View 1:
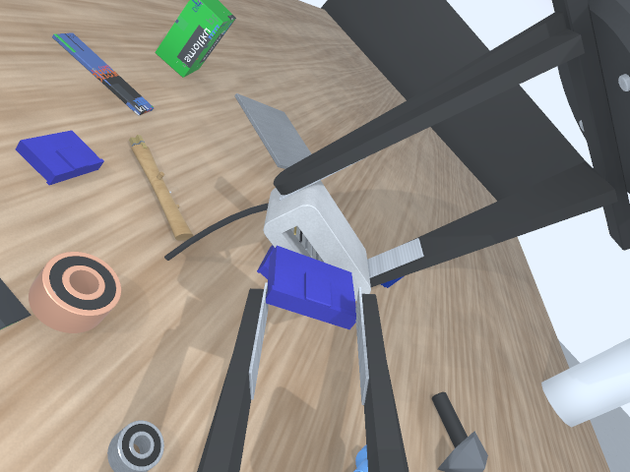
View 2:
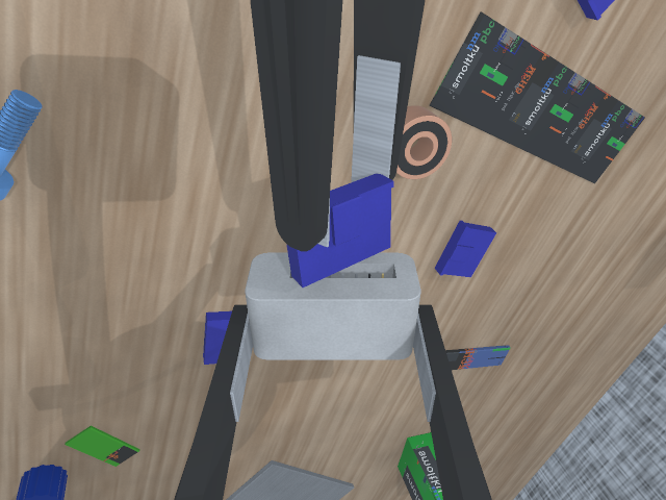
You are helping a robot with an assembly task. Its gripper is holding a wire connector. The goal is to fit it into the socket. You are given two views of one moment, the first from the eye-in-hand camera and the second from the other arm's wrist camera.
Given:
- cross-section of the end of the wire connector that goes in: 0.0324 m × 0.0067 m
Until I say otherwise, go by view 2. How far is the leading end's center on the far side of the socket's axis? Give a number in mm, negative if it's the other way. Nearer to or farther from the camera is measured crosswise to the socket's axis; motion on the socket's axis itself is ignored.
0.0
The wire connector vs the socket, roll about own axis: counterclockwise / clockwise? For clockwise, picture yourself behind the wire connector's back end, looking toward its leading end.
Counterclockwise
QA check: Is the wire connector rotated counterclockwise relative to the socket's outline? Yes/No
Yes
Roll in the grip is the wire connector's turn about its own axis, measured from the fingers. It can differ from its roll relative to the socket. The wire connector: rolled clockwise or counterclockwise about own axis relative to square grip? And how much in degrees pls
Clockwise, 25°
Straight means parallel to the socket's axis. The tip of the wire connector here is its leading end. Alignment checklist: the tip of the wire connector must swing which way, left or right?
left
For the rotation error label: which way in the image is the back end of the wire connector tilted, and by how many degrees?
Left, 4°
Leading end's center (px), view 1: (311, 264)
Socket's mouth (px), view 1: (311, 258)
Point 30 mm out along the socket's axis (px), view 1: (309, 313)
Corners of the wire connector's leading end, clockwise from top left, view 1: (276, 244), (351, 271), (343, 282), (269, 256)
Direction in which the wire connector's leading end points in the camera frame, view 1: [-0.02, -0.63, 0.78]
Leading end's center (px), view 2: (342, 262)
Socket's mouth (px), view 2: (343, 270)
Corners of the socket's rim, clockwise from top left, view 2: (291, 263), (394, 263), (396, 277), (289, 277)
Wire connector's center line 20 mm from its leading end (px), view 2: (338, 206)
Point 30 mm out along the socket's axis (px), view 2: (344, 185)
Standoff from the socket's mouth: 3.3 mm
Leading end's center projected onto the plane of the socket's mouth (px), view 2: (342, 270)
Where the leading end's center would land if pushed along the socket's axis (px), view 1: (311, 259)
